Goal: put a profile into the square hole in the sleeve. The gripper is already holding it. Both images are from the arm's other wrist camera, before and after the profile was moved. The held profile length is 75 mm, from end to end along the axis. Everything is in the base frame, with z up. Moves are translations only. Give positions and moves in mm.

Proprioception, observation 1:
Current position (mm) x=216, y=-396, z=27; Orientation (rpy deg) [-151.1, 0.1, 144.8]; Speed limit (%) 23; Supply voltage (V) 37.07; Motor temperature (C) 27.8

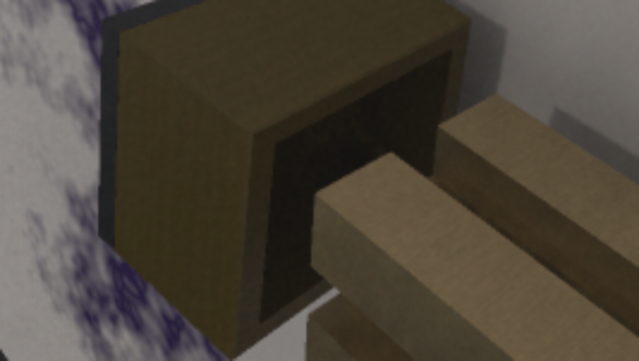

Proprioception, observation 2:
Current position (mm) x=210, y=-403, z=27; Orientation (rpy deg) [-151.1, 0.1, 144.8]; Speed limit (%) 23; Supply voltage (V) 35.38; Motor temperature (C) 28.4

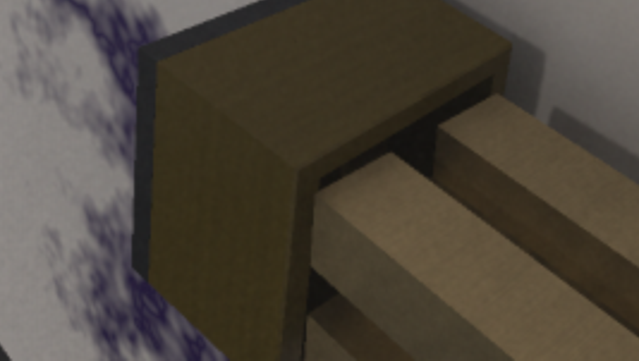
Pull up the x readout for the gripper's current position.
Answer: 210 mm

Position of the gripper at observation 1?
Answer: x=216, y=-396, z=27
